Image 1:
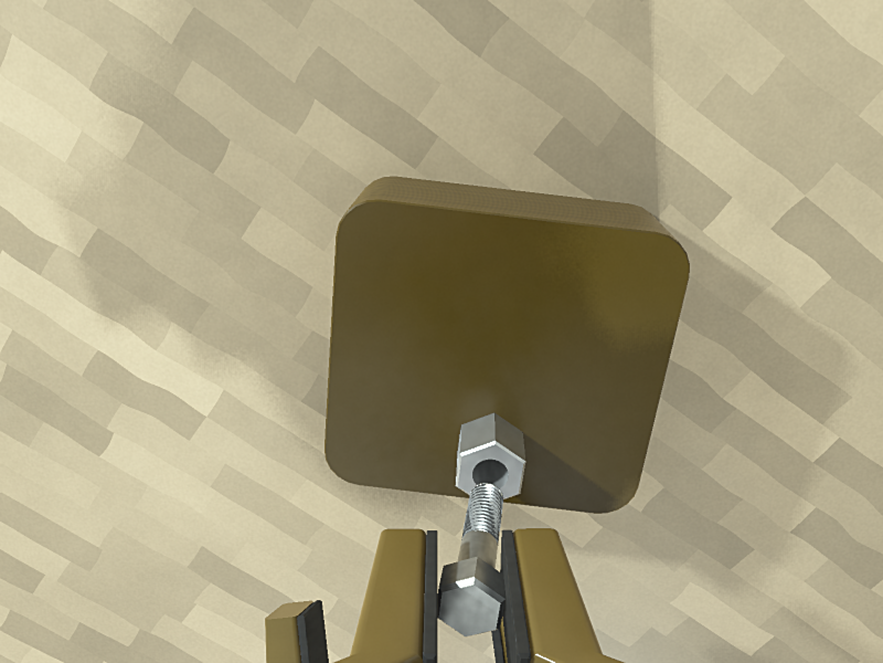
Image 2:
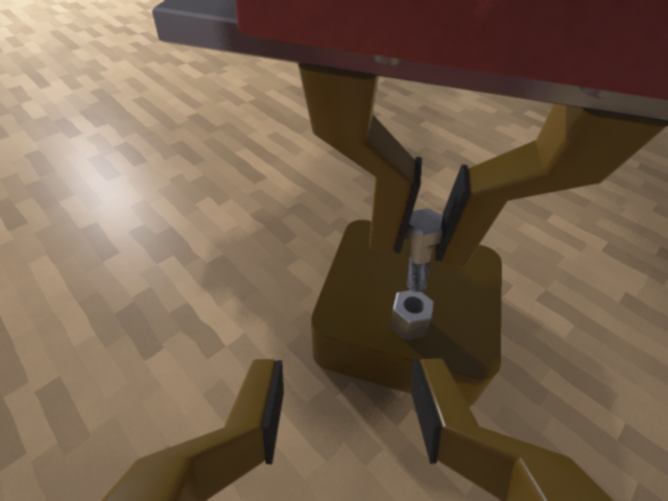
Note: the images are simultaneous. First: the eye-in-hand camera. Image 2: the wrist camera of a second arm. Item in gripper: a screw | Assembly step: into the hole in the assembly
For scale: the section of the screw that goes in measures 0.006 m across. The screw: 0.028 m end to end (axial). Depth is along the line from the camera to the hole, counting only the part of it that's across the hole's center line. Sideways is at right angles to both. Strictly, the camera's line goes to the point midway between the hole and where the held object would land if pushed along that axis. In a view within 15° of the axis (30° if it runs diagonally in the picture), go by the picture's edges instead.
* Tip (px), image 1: (486, 496)
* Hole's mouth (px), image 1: (490, 475)
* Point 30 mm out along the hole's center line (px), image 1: (492, 586)
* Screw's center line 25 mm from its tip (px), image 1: (471, 597)
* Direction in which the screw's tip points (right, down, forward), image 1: [0.14, -0.36, 0.92]
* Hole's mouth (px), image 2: (413, 304)
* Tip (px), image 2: (416, 285)
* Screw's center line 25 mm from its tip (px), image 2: (424, 227)
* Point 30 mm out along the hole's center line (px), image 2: (433, 241)
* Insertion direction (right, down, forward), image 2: [-0.02, 0.67, 0.74]
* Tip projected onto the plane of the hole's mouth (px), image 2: (411, 301)
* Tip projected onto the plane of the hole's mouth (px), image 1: (486, 469)
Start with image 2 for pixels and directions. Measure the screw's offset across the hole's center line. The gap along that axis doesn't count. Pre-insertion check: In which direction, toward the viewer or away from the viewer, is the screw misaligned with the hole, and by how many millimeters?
Away from the viewer, 1.1 mm
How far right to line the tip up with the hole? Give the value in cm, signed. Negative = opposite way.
0.09
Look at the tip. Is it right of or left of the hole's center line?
Left
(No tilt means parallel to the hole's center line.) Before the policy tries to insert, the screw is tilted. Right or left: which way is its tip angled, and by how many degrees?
Right, 5 degrees
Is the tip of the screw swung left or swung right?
It's swung right.
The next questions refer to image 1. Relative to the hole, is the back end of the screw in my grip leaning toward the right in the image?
No
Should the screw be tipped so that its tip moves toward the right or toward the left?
Its tip should move toward the left.
